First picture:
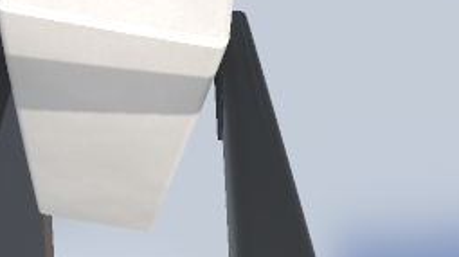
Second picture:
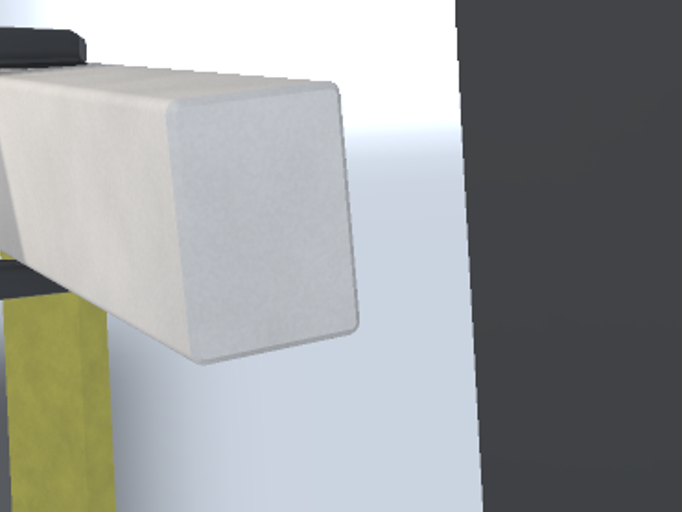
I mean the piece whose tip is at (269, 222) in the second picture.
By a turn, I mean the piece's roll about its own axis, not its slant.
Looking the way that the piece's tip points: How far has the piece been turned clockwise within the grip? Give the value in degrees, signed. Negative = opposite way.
7
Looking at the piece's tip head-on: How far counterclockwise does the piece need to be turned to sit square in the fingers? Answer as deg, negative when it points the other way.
-7
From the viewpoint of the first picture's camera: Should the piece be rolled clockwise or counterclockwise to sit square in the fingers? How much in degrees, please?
Counterclockwise, 7 degrees
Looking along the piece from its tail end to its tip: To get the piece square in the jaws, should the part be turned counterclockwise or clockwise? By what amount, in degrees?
Counterclockwise, 7 degrees
